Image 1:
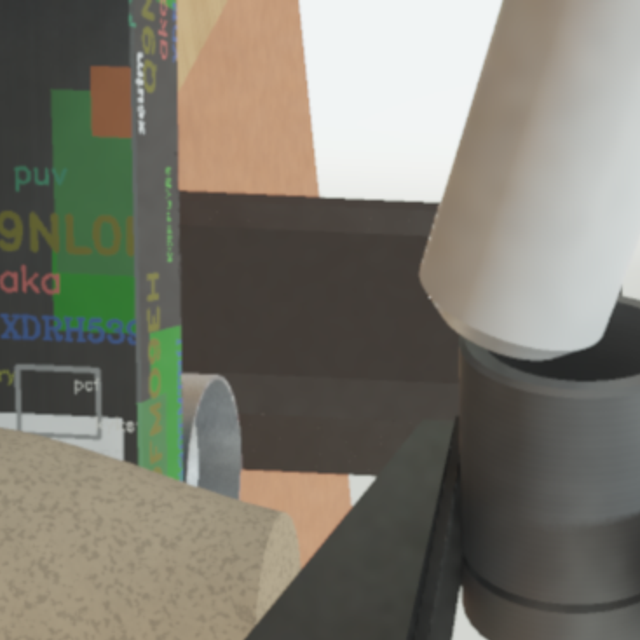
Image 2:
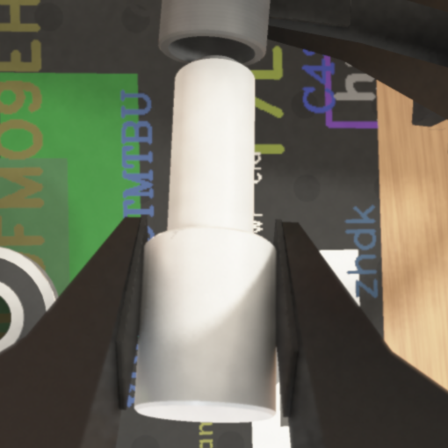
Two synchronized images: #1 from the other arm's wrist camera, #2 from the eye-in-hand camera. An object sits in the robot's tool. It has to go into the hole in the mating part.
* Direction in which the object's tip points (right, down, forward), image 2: [0.04, -0.95, 0.32]
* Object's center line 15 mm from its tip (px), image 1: [573, 124]
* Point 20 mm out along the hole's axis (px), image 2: [201, 174]
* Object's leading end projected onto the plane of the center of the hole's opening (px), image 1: [504, 343]
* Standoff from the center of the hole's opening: 1.5 mm
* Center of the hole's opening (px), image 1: [579, 336]
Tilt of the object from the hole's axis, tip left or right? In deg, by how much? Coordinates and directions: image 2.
3° left
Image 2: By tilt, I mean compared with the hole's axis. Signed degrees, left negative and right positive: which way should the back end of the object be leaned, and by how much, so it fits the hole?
-3°
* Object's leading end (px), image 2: [215, 72]
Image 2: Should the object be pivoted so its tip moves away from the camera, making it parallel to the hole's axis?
No
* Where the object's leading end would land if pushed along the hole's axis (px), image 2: [215, 63]
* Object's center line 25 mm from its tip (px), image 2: [211, 207]
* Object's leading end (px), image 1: [504, 323]
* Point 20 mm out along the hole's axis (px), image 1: [591, 52]
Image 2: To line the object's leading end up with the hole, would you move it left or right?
Left
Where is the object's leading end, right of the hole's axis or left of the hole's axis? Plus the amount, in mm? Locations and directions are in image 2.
0.9 mm right
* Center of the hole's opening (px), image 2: [211, 51]
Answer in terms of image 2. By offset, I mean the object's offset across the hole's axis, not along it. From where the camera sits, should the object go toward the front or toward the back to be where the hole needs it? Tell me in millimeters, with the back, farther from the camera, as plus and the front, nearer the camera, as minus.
-5.5 mm
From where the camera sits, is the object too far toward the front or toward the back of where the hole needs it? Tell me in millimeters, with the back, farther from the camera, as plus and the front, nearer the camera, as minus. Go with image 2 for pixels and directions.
+5.5 mm
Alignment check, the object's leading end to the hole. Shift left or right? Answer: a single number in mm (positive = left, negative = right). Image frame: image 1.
-5.4
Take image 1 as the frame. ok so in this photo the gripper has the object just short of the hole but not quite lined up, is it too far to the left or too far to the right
too far to the left
